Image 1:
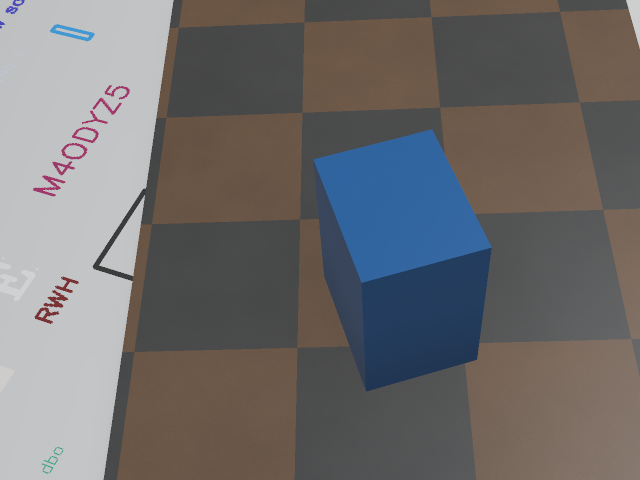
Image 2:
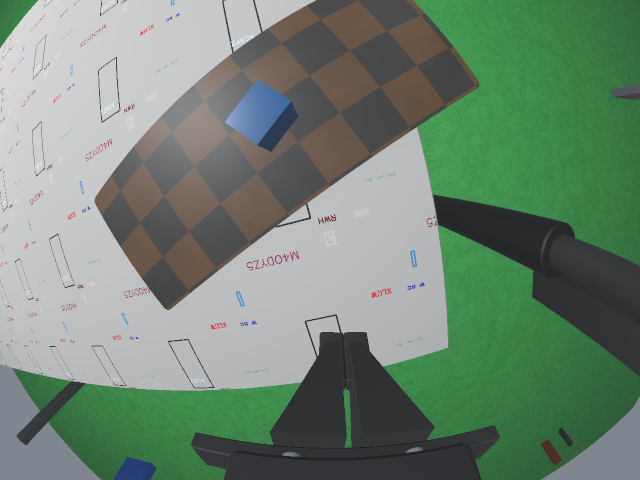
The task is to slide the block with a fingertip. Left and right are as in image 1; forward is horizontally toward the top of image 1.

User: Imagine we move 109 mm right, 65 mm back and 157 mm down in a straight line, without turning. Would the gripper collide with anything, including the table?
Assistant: No.
